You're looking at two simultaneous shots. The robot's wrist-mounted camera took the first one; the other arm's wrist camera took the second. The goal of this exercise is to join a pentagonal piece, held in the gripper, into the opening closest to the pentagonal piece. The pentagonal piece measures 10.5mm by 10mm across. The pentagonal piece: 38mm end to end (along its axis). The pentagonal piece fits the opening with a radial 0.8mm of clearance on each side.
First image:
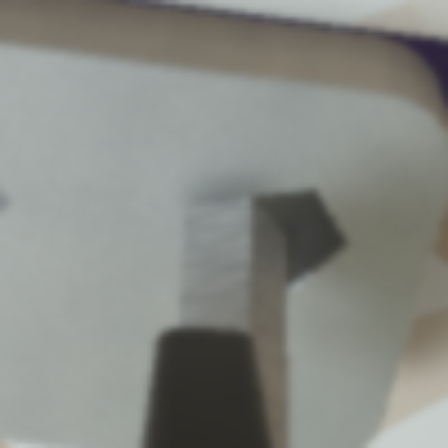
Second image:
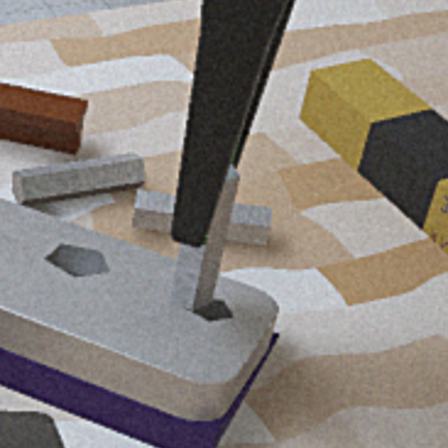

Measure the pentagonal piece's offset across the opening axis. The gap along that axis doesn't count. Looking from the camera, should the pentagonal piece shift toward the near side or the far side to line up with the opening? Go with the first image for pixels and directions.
Far side
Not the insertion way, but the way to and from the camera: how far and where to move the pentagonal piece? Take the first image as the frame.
2 mm farther from the camera
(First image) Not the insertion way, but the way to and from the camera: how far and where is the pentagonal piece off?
2 mm too close to the camera
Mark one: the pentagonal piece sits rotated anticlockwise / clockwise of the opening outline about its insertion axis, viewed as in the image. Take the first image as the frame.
anticlockwise
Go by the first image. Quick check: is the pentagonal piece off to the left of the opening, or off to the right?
It's off to the left.
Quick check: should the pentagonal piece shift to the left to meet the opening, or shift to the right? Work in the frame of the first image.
It should shift to the right.
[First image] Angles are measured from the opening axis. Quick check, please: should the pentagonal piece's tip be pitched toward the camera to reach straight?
No
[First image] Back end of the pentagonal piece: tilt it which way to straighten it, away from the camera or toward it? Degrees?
Toward the camera, 9°
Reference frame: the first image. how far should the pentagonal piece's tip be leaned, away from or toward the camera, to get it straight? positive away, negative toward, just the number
+9°
